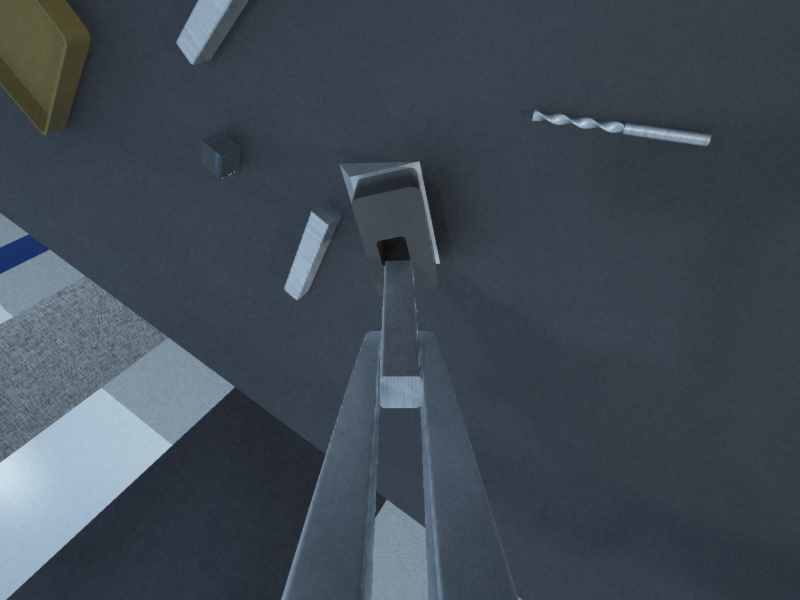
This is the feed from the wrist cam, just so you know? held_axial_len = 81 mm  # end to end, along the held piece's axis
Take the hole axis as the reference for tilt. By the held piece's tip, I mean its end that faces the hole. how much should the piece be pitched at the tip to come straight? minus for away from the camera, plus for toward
+4°

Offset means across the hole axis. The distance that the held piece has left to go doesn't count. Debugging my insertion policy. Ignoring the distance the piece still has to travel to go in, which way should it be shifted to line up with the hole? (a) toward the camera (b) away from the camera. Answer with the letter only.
a

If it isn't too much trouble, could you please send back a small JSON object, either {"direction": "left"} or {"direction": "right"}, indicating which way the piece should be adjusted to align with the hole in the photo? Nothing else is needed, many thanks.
{"direction": "left"}

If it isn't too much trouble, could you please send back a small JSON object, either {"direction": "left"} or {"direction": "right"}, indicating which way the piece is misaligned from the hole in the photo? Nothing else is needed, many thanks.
{"direction": "right"}

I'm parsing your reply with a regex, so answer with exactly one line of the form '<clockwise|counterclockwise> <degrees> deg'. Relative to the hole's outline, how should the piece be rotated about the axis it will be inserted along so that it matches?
counterclockwise 13 deg

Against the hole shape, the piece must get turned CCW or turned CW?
CCW

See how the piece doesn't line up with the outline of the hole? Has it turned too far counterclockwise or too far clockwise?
clockwise
